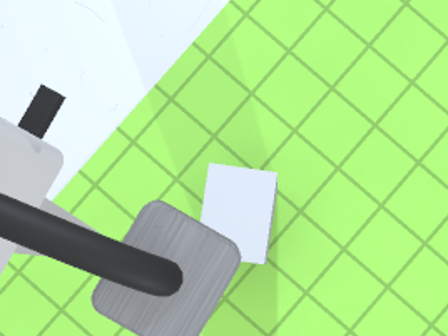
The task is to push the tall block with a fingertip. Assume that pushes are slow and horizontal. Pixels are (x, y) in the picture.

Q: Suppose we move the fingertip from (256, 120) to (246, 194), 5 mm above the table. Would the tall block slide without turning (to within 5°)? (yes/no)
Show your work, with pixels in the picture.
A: In the picture, it goes mostly down.
The center of mass is at (240, 217). Projected to the push's height, it's at (243, 221).
The push's line passes through the center of mass.
Pushing down, through the center of mass, slides it with almost no turn.
Answer: yes
